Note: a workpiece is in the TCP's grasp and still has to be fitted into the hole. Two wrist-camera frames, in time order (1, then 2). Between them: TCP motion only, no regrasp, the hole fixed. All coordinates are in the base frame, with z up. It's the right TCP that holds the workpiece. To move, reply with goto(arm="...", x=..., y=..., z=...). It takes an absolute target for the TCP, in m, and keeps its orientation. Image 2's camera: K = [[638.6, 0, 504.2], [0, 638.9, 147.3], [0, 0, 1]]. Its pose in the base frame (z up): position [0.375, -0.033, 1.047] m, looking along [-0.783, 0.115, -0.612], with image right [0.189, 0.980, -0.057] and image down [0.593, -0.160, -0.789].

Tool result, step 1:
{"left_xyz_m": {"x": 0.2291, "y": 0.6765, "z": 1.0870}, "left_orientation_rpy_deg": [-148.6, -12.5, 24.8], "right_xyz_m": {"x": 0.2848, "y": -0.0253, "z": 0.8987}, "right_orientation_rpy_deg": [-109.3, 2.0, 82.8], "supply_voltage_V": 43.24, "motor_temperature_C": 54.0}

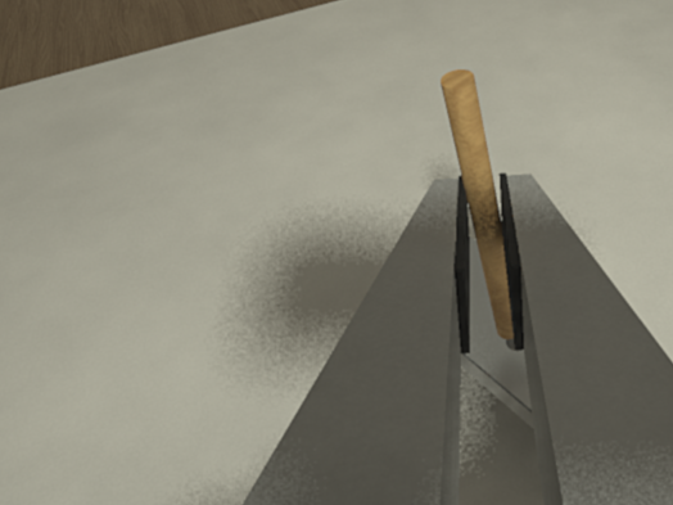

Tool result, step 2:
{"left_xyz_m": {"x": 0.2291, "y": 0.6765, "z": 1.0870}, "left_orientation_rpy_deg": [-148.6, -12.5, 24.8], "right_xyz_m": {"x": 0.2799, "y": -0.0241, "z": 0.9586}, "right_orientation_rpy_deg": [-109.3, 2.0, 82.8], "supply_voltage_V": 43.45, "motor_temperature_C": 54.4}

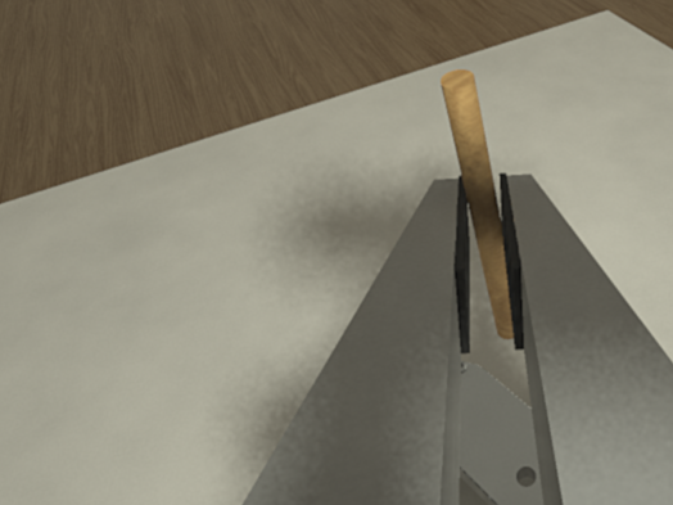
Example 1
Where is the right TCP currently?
{"x": 0.2799, "y": -0.0241, "z": 0.9586}
